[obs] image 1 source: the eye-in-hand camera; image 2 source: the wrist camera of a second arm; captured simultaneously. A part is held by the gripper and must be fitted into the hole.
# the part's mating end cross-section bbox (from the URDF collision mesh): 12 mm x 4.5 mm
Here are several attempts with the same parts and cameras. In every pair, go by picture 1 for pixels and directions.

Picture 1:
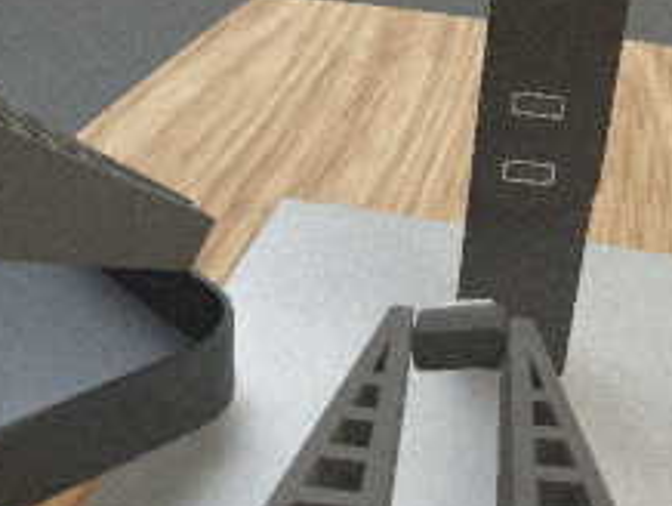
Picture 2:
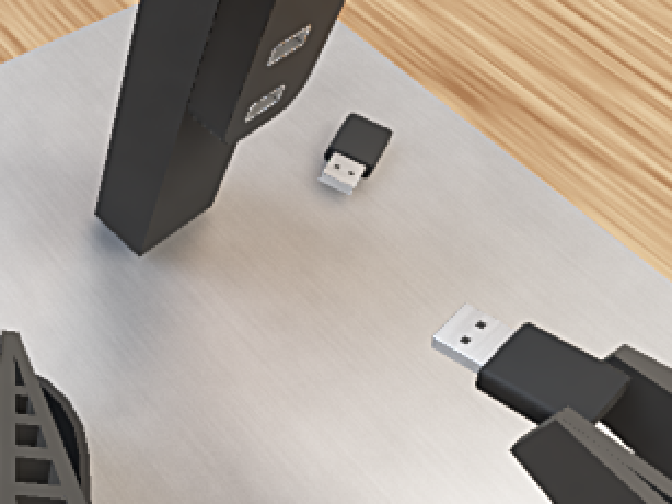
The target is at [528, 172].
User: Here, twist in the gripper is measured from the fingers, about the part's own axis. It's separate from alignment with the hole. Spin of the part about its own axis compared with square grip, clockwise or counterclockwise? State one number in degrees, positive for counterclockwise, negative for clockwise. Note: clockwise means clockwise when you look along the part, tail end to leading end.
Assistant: 11

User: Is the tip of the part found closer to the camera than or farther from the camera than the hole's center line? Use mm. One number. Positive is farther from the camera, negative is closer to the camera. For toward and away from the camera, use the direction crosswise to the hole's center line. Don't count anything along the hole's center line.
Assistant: 2.9

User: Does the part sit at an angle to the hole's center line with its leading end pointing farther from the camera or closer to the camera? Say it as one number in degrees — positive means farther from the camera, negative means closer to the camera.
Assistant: 18

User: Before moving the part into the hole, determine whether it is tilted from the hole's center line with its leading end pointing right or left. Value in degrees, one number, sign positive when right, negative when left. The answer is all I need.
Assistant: 0

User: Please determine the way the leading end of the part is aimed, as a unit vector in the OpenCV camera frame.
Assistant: [0.01, -0.15, 0.99]

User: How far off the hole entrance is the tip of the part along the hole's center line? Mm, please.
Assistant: 69.1 mm

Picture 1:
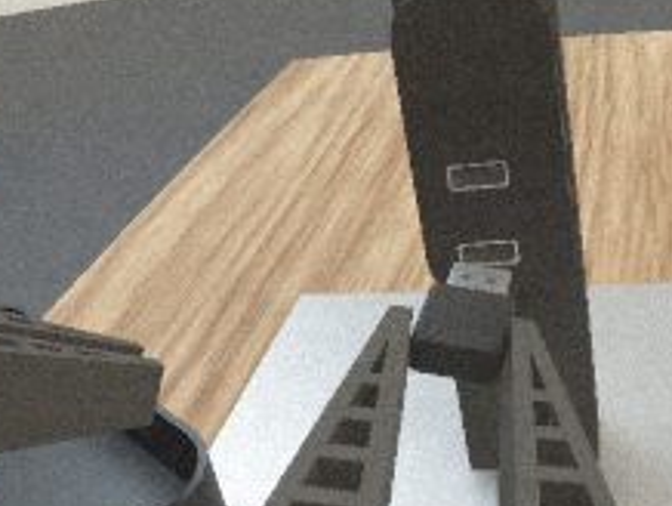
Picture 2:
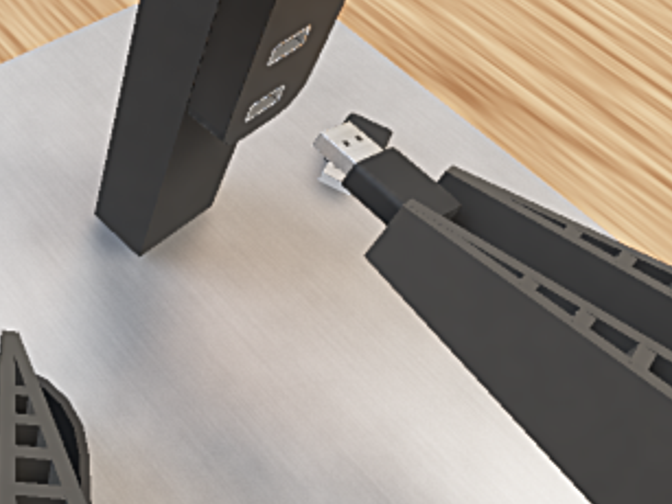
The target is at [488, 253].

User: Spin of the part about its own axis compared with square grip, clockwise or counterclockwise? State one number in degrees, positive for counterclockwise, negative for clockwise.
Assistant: 0

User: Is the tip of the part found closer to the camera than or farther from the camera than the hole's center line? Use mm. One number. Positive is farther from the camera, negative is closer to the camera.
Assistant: -4.9

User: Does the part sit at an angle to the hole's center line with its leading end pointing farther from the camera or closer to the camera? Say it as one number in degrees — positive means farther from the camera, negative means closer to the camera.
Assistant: -1

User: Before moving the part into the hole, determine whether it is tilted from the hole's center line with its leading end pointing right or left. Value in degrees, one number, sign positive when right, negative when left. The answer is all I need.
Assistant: 5

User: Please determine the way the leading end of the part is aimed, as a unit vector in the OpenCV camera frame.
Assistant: [0.15, -0.46, 0.88]

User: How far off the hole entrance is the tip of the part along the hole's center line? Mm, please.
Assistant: 19.1 mm
